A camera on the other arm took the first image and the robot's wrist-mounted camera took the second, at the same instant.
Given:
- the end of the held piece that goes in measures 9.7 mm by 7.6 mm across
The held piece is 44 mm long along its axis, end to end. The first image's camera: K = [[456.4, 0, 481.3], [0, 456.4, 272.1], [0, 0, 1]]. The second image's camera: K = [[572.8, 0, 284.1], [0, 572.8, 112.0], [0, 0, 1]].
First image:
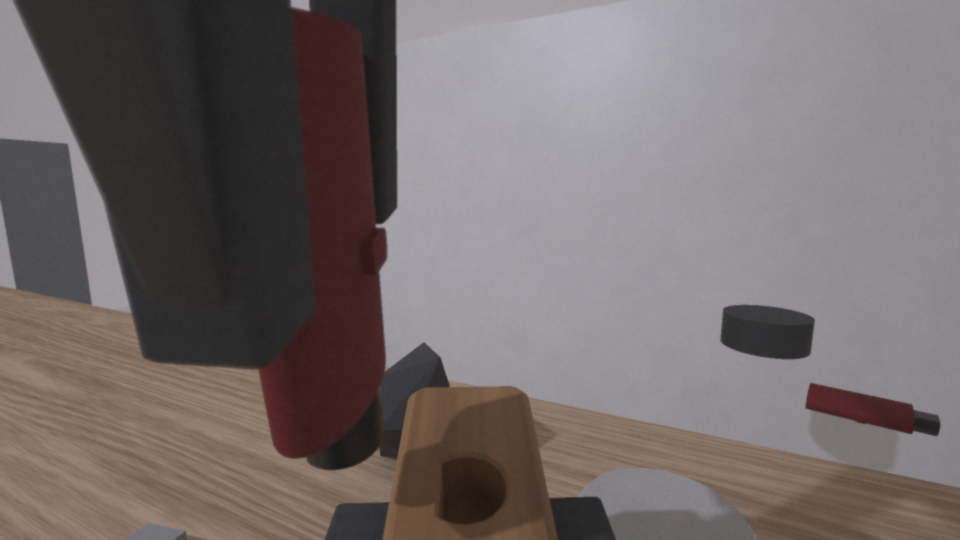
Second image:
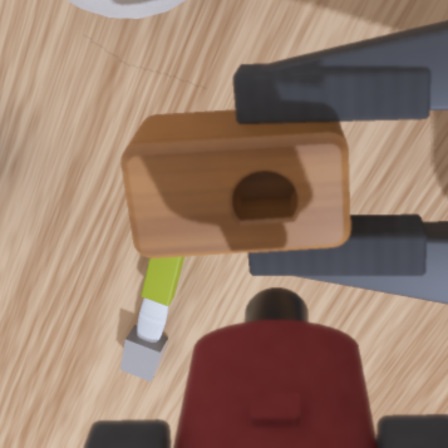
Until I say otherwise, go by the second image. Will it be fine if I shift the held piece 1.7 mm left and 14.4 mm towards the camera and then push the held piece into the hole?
No. Roll the held piece 3° counterclockwise, as seen from its back end. Then make that move, and guide it straight in.
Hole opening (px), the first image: [465, 484]
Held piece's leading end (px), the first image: [343, 440]
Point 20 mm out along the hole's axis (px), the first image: [463, 351]
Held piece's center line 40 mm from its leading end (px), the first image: [297, 75]
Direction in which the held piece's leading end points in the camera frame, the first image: [-0.01, 0.93, 0.36]
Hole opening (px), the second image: [265, 202]
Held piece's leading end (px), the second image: [276, 313]
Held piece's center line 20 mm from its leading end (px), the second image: [275, 420]
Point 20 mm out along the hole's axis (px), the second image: [264, 276]
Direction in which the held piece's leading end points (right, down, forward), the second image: [-0.01, -0.31, 0.95]
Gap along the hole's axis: 8.4 mm
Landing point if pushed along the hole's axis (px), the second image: [276, 280]
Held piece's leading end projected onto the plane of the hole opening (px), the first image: [350, 493]
